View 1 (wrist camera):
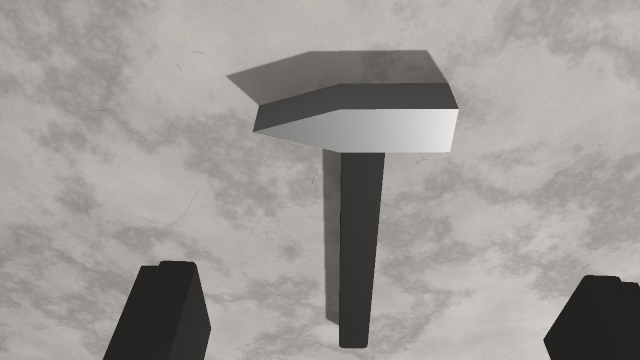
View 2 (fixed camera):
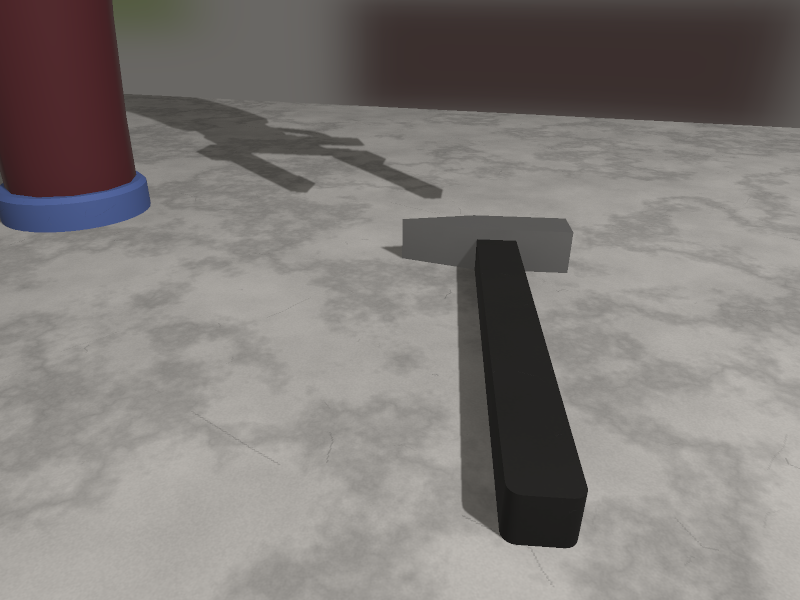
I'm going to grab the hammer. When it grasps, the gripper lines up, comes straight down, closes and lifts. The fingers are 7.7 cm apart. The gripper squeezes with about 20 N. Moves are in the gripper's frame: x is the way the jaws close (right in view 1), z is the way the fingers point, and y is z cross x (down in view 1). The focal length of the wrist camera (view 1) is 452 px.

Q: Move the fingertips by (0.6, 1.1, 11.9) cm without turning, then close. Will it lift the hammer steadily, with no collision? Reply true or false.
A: false
